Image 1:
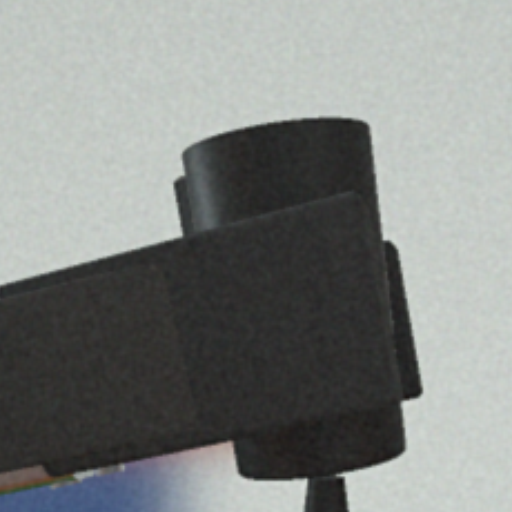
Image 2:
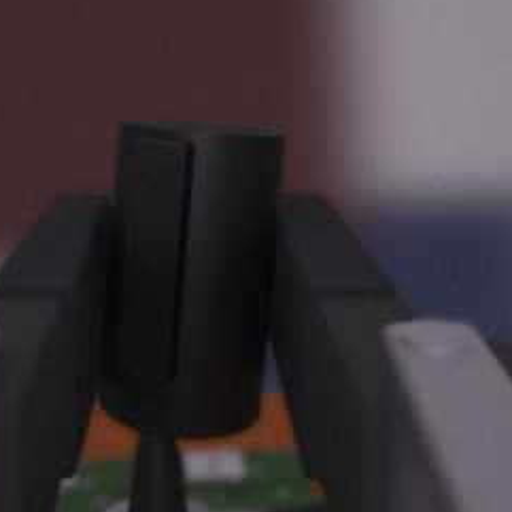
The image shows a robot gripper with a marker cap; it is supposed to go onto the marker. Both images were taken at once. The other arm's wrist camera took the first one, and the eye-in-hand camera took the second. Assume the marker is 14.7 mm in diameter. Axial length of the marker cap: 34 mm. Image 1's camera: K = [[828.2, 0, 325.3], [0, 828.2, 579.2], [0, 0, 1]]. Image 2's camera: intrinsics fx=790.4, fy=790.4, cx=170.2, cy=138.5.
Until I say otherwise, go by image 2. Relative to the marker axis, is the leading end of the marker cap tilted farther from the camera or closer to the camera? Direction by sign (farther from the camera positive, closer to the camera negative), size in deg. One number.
7
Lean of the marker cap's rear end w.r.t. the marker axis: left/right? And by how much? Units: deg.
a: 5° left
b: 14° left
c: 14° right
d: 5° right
d
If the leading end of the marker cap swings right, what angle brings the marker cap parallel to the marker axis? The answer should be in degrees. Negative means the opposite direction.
5
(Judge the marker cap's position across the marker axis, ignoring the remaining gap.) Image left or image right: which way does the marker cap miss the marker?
Image right
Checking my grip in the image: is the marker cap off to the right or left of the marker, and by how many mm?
Right, 3 mm
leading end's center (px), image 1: [322, 461]
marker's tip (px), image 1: [326, 477]
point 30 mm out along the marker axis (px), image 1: [325, 206]
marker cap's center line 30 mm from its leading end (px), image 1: [281, 180]
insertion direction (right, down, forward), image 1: [0.00, 0.97, 0.24]
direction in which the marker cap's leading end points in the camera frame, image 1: [0.14, 0.94, 0.30]
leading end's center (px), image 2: [178, 404]
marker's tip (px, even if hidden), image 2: [157, 422]
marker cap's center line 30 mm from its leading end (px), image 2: [200, 157]
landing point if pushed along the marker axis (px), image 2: [178, 422]
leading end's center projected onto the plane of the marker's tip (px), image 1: [322, 479]
